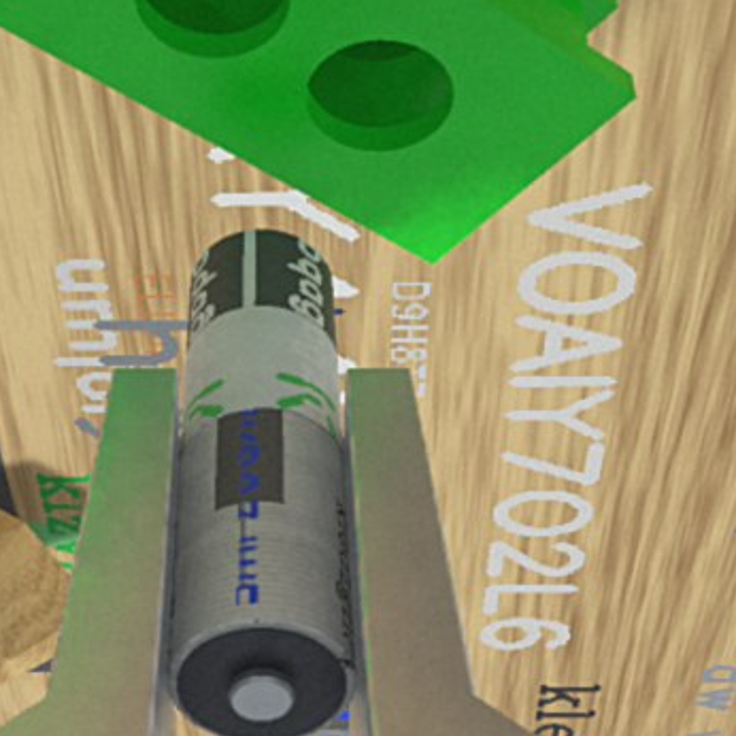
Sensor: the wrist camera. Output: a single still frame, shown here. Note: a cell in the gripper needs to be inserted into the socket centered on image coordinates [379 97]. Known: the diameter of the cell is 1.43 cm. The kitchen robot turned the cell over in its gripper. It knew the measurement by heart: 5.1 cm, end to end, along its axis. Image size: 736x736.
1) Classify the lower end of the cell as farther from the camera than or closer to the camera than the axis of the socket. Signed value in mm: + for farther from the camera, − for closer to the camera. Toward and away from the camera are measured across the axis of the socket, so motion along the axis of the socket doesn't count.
13
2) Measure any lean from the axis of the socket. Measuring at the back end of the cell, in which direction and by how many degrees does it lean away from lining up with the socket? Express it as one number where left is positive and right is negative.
-2°
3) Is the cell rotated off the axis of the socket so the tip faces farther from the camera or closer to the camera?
Farther
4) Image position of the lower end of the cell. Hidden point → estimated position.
(261, 284)
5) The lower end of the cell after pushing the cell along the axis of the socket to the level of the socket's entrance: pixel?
(265, 190)
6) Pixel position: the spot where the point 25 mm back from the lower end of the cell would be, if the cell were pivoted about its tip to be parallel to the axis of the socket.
(253, 492)
